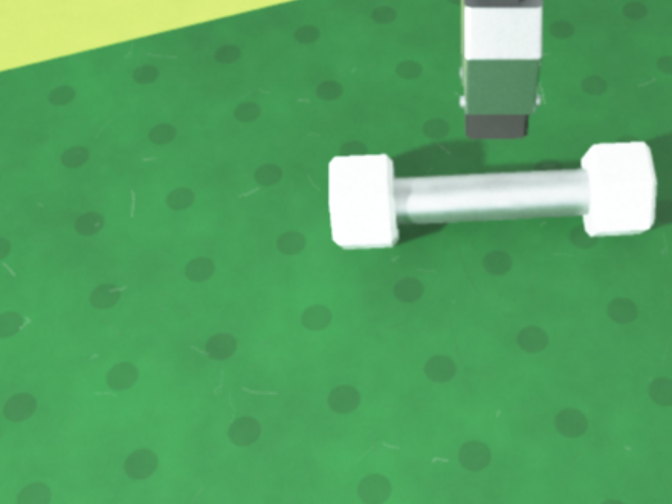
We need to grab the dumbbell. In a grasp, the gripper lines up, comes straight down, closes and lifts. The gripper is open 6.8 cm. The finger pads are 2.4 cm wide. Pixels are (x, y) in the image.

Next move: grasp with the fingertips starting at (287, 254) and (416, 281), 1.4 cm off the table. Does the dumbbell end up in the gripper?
No
